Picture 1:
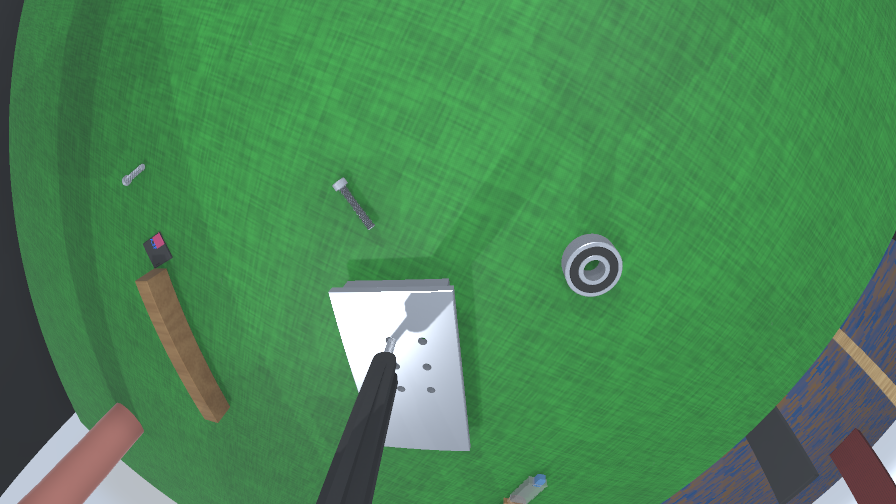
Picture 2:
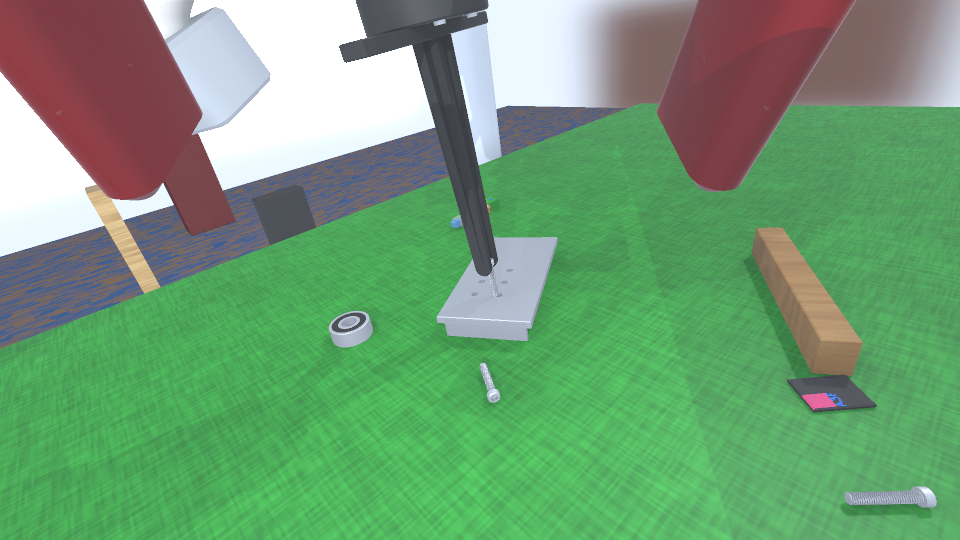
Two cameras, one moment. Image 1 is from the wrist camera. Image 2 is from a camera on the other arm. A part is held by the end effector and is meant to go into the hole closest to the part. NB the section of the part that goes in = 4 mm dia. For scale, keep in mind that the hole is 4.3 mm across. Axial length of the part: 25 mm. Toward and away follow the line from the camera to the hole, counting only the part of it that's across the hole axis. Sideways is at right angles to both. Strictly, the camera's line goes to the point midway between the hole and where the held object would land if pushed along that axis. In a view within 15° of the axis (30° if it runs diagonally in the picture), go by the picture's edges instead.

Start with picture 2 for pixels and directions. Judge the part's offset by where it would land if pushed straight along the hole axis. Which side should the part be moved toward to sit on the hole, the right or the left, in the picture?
right
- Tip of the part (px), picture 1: (392, 340)
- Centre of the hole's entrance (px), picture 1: (389, 340)
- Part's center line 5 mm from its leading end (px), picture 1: (390, 347)
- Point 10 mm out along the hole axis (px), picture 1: (384, 354)
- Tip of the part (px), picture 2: (496, 294)
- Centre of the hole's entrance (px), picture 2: (498, 295)
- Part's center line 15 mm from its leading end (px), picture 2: (491, 273)
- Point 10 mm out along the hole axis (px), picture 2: (496, 280)
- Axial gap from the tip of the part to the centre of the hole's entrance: 0.3 mm
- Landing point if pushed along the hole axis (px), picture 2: (496, 295)
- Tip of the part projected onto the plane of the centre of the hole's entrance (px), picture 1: (392, 340)
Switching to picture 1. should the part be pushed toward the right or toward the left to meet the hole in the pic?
toward the left
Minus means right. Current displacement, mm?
-1.0 mm
